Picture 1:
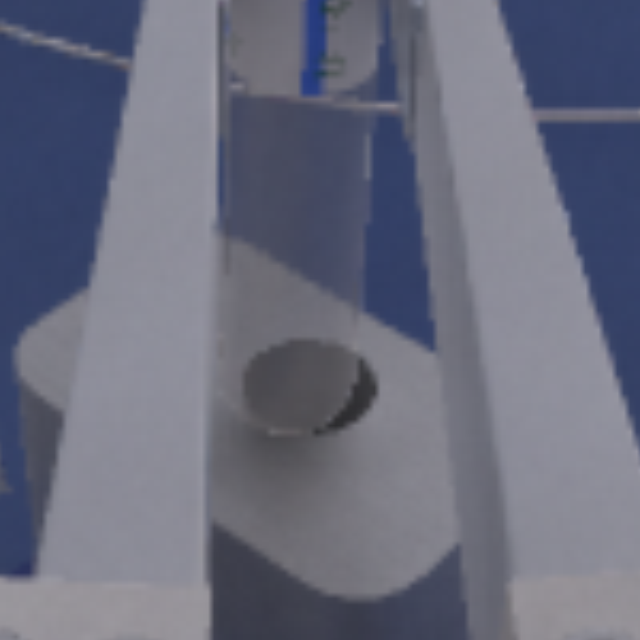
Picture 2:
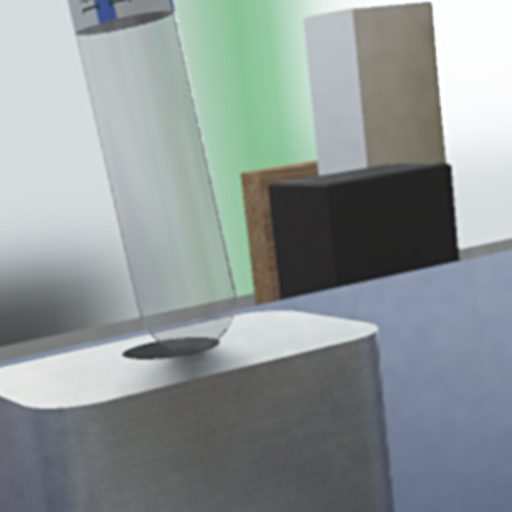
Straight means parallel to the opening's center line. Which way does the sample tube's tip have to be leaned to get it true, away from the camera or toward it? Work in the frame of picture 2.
Away
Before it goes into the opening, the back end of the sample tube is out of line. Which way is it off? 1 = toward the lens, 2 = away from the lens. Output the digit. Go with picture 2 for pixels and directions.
2
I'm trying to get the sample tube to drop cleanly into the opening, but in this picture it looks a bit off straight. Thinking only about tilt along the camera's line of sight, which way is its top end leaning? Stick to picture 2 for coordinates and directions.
Away from the camera
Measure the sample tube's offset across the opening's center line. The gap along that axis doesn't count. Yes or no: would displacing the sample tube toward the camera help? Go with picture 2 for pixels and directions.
No
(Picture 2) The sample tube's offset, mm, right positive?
5 mm
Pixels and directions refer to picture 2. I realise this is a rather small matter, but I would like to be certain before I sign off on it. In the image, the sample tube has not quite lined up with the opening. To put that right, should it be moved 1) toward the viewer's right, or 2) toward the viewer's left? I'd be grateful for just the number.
2
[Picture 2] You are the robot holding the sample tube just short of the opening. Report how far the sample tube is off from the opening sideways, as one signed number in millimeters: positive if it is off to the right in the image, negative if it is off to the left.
+5 mm
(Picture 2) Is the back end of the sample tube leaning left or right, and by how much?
Left, 5°
